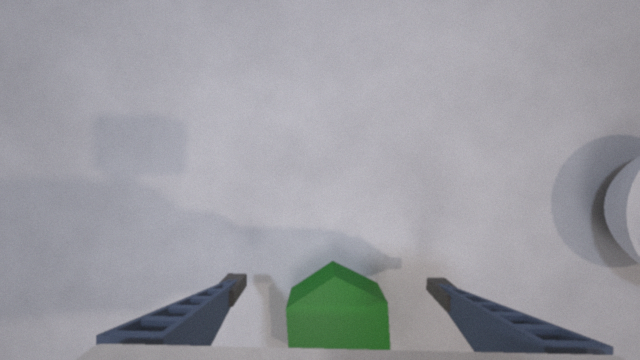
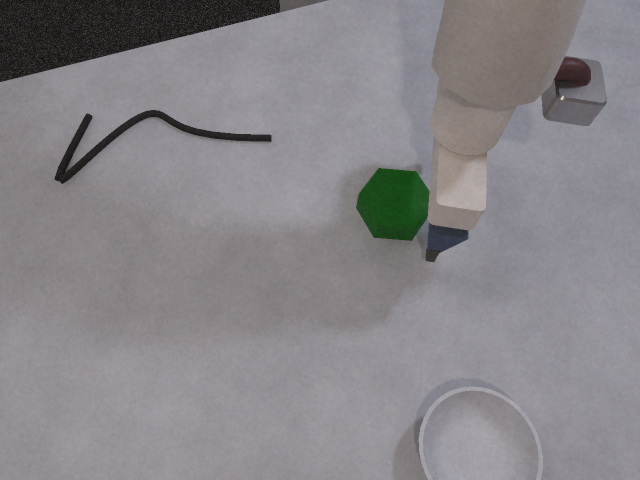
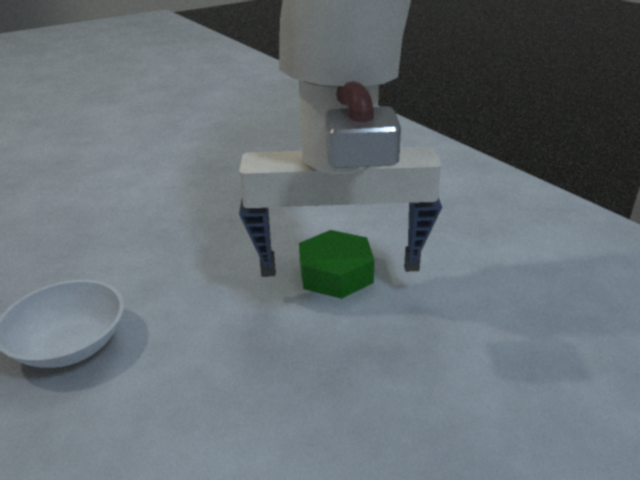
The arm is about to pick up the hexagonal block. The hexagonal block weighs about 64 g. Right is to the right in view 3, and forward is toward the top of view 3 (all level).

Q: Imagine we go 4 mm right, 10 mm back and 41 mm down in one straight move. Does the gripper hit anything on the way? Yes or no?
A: Yes
